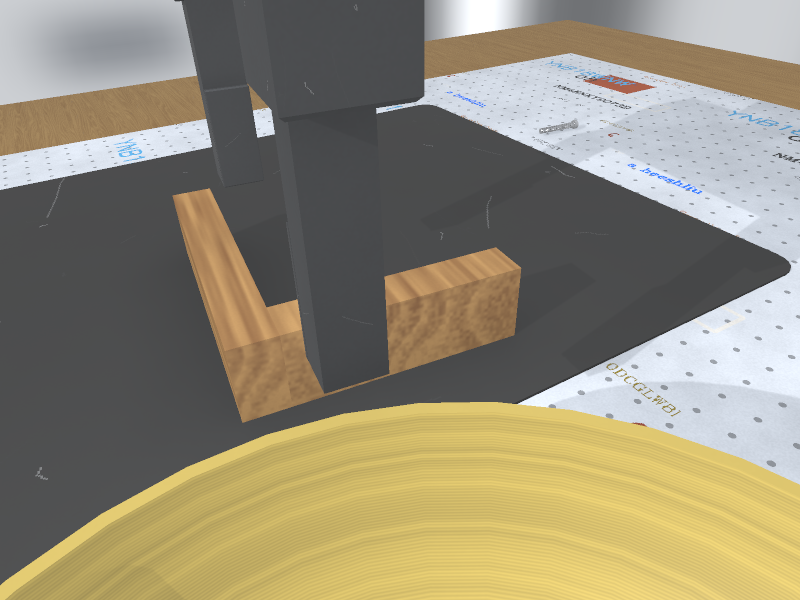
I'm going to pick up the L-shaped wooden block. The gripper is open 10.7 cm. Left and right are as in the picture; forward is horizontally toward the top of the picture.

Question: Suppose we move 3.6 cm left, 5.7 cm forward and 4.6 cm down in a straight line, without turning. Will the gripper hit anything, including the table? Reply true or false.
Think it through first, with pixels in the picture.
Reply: Path of the gripper's tip: [280, 247] to [233, 278]
Height above the table: 6.0 cm to 1.4 cm
After 5.2 cm, a finger hits the L-shaped wooden block at [221, 213].
Answer: true
